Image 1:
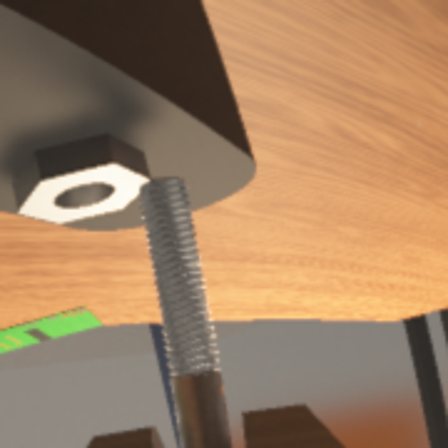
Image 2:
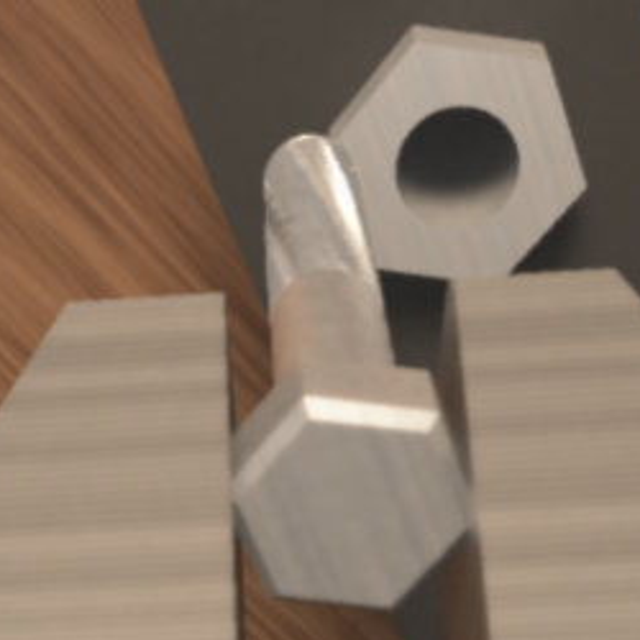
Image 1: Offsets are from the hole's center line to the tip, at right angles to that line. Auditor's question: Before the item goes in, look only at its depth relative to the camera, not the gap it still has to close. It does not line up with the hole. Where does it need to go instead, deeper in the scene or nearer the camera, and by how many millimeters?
Deeper in the scene, 1.0 mm

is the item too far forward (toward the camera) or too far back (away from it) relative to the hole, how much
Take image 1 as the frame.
too far forward, 1.0 mm

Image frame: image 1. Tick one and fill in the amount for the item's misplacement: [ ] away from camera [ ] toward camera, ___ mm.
Toward camera, 1.0 mm

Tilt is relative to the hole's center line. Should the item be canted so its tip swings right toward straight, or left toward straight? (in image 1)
Left

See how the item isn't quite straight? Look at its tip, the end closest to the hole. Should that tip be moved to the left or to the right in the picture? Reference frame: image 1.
Left

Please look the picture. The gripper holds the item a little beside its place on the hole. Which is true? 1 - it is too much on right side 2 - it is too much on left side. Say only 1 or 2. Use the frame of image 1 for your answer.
1

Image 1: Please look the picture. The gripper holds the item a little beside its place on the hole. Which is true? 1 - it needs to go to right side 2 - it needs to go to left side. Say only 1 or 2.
2
